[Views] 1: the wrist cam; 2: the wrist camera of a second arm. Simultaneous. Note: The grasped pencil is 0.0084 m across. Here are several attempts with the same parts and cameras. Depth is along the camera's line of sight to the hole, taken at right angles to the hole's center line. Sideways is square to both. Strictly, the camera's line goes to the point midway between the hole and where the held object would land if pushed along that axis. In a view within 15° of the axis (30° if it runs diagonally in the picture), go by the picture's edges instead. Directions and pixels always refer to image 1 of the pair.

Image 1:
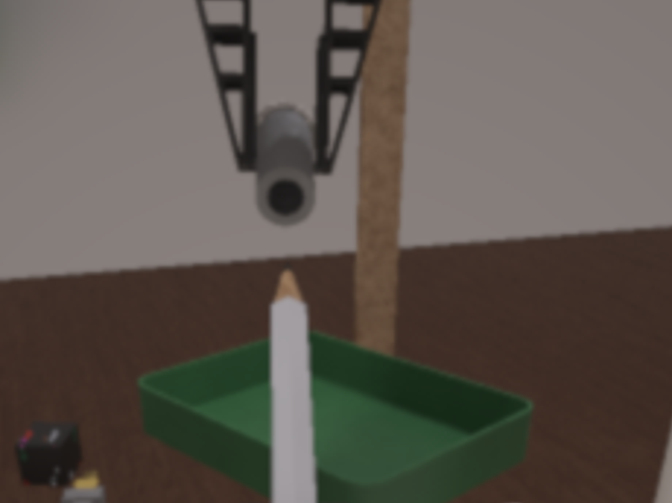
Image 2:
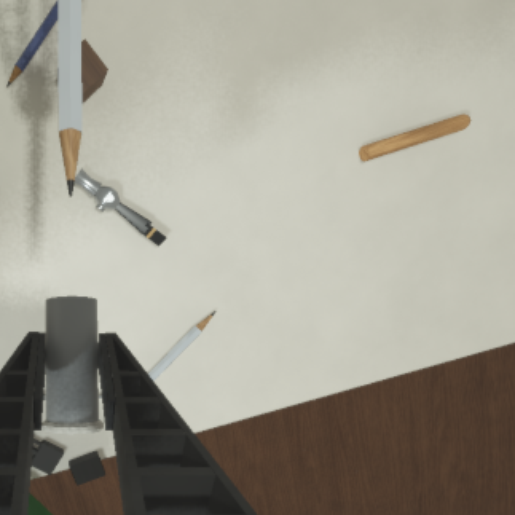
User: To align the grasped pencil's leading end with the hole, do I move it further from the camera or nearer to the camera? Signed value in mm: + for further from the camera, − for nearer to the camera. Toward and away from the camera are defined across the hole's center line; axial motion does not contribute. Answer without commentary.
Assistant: 0.0
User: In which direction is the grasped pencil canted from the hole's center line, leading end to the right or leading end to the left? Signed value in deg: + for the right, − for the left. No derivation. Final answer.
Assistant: 0.0
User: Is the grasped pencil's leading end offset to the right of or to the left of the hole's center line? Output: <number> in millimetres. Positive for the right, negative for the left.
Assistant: 0.0

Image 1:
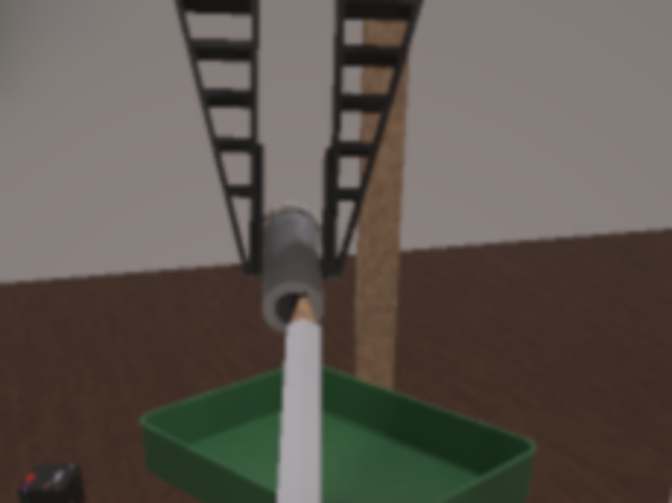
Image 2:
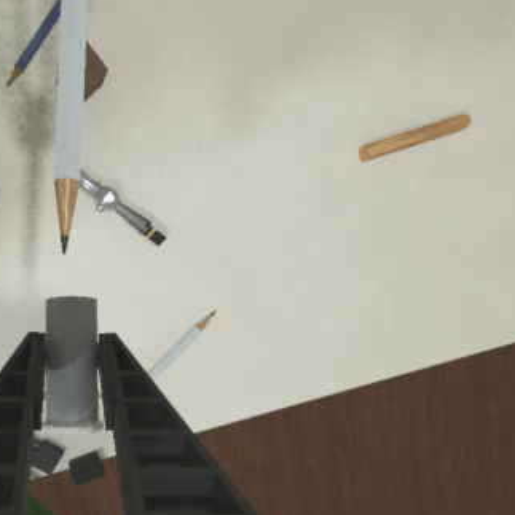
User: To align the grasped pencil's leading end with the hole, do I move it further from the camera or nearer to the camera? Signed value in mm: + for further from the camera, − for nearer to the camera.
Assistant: 11.8
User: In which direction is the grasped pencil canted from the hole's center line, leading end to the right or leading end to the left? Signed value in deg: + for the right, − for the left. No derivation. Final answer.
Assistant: 2.3
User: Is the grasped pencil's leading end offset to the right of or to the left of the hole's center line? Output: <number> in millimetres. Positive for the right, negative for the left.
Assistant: 3.1

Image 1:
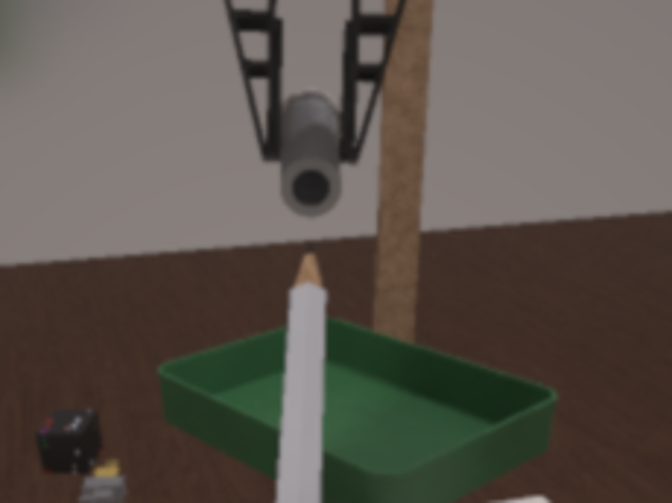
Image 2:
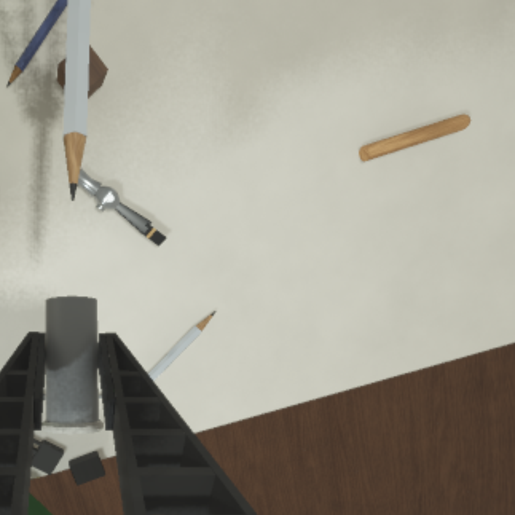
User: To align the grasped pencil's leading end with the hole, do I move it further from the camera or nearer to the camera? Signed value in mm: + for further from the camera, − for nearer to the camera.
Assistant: 1.8
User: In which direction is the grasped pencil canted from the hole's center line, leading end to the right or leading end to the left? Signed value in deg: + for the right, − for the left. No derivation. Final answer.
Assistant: 2.4
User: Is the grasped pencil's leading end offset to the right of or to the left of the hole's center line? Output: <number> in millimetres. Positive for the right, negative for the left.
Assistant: -0.5

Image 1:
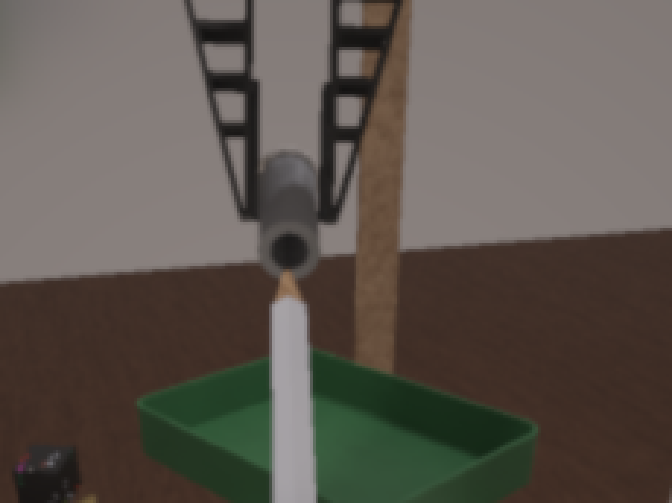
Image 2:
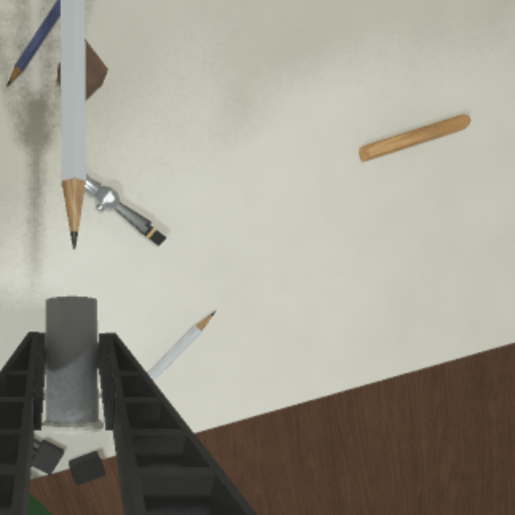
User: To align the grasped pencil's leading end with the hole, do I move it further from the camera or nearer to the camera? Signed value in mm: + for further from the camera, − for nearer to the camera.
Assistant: 5.0
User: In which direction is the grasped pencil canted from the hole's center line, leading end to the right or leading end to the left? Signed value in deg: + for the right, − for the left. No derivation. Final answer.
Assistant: 0.0
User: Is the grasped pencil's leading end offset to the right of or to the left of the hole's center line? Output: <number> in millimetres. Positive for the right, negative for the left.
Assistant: -0.6

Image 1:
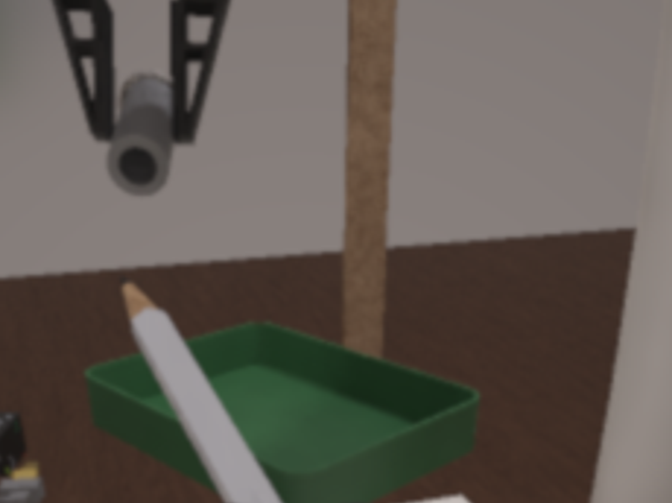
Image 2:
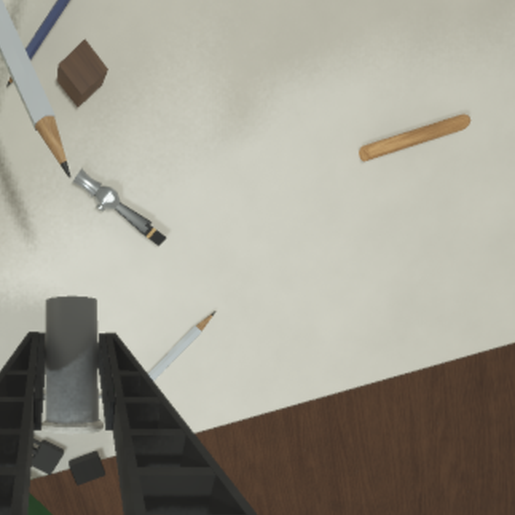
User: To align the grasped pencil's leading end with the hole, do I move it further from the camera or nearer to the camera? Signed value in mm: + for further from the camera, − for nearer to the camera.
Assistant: -5.9
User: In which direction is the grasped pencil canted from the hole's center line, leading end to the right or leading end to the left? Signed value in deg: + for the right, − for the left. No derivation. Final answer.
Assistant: -22.4
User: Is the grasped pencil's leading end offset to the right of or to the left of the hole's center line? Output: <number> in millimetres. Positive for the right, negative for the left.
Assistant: 2.0
